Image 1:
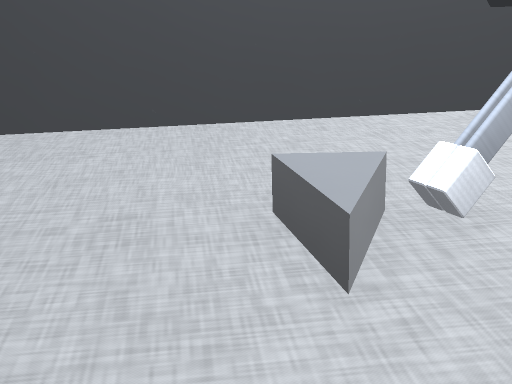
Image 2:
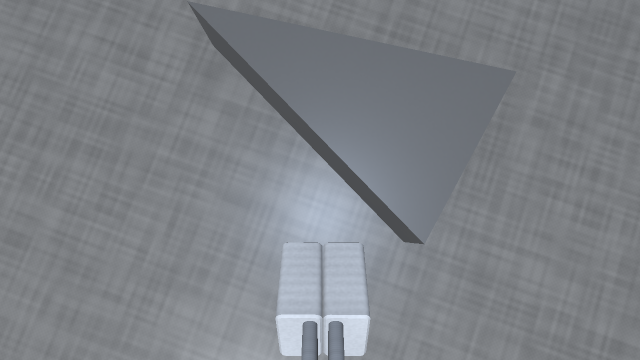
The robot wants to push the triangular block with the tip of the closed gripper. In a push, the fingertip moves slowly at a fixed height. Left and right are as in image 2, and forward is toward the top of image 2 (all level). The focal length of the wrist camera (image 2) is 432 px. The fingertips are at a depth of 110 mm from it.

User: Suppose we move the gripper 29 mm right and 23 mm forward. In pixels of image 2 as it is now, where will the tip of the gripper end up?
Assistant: (435, 176)

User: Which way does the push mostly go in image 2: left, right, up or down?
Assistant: right

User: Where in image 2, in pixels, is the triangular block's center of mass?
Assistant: (368, 116)

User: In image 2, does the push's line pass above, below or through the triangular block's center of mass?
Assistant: Below it

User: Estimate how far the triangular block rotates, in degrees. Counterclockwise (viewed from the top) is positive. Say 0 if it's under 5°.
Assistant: 37
